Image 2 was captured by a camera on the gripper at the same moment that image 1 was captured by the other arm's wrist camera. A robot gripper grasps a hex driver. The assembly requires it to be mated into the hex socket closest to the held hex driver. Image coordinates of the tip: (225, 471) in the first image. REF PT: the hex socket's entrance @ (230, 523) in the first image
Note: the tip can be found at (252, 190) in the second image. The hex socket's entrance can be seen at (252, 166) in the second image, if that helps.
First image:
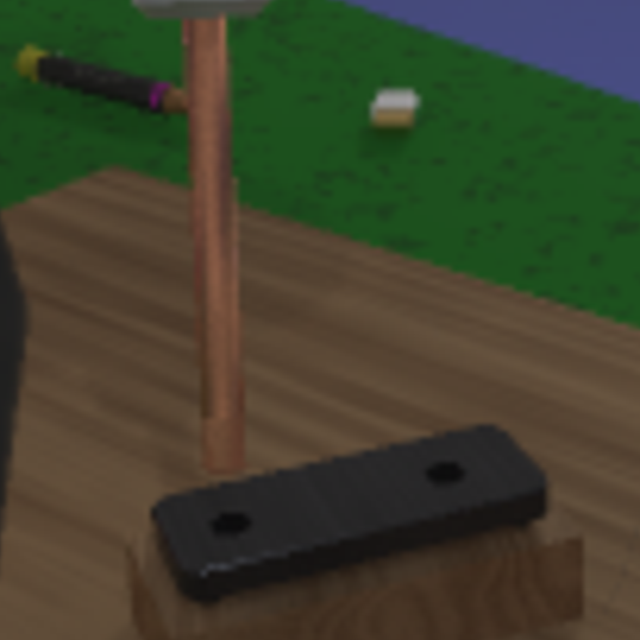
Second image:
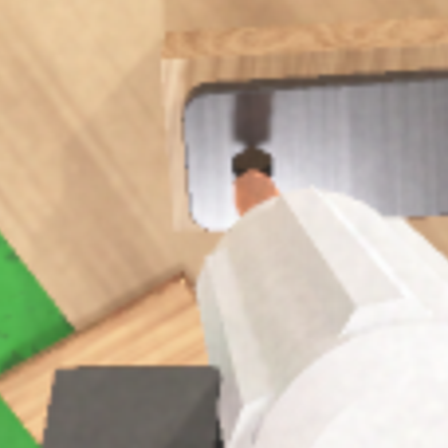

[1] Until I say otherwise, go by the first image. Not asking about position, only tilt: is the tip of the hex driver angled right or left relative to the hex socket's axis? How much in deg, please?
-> 1 deg left
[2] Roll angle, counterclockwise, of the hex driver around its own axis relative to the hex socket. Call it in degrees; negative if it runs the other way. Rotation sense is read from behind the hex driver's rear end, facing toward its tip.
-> -2
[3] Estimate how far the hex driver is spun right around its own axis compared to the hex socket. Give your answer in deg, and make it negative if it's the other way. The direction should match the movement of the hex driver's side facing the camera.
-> -2
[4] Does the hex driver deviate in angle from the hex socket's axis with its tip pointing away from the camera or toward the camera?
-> Toward
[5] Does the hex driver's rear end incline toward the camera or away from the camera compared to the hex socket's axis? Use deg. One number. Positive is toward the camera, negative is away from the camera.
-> -16
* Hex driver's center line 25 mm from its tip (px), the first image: (219, 329)
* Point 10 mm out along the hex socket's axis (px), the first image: (226, 474)
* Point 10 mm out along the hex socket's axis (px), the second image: (252, 188)
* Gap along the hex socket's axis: 11 mm
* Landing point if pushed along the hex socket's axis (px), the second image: (251, 166)
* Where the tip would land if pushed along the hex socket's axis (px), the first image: (229, 524)
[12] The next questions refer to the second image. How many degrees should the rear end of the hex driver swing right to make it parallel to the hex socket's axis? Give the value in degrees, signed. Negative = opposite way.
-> -4
